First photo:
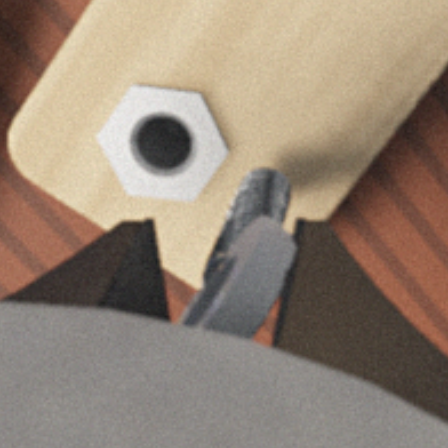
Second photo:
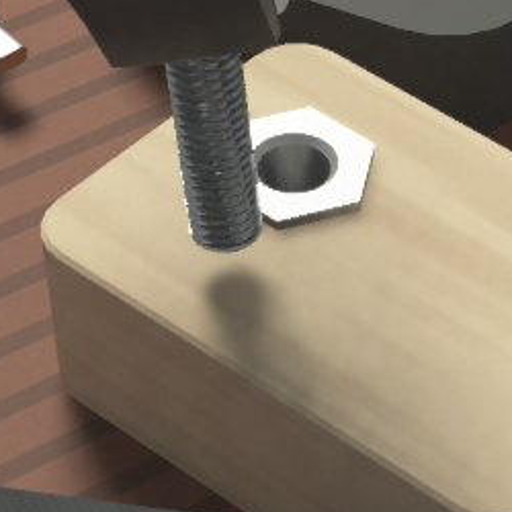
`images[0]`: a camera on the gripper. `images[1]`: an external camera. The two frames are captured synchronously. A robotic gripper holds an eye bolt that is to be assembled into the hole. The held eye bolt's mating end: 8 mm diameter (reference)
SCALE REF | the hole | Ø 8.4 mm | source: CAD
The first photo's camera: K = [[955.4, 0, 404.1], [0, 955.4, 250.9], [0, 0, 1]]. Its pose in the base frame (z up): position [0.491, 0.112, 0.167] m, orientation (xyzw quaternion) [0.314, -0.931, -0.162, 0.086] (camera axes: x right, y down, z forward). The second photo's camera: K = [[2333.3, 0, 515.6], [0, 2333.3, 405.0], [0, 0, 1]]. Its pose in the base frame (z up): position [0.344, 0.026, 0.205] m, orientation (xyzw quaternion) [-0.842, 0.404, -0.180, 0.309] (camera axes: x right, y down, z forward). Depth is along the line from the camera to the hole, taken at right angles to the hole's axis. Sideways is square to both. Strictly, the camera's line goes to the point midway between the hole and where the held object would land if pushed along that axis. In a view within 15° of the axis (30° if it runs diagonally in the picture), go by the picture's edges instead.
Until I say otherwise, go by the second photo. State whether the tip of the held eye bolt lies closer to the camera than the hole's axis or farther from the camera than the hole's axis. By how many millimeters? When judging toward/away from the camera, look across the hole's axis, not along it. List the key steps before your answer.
The second photo: tip at (226, 231), hole at (294, 162)
The first photo: tip at (266, 190), hole at (163, 144)
Let g be the gap along the axis, d the offset away from the second photo's camera, and s the offset to the right in the second photo
s ≈ -7.7 mm
In the second photo it looks -7.2 mm out along the axis: 0.74 g + 0.67 d + 0.01 s = -7.2
In the first photo it looks 15.9 mm across the axis (right is positive): -0.73 d - 0.68 s = 15.9
Solving: g = 3.6 mm, d = -14.6 mm
So: closer, 14.6 mm
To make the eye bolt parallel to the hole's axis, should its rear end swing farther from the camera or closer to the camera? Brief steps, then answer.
If it were straight, the eye bolt would be seen about 46° from end-on
It's seen about 50° from end-on
Its rear end leans 50 - 46 = 4° farther from the camera, so its tip points closer to the camera
So: closer
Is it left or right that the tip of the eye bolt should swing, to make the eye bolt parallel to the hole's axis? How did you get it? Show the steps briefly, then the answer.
Tip at (226, 231)
20 mm back along its center line: (206, 81)
If it were straight, that would be at (219, 88)
The difference has a component of 12.6 px left
At about 9.92 px/mm, that's 12.6 / 9.92 = 1.3 mm
Its rear end leans asin(1.3 / 20) = 4° that way, so its tip points right
So: left
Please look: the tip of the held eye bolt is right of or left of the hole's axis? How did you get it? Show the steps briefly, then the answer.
Tip at (226, 231), hole at (294, 162)
Gap along the axis ≈ 3.7 mm
Pushed straight in, it lands at (227, 255)
Its miss has a component of 69.5 px left
Scale that way ≈ 9.04 px/mm
Offset = 69.5 / 9.04 = 7.7 mm
So: left
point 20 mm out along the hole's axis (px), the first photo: (135, 183)
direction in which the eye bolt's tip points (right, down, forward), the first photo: [0.00, -0.42, 0.91]
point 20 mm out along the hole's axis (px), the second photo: (290, 23)
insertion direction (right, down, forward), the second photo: [-0.05, 0.67, 0.74]
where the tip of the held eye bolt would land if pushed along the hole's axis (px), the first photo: (267, 183)
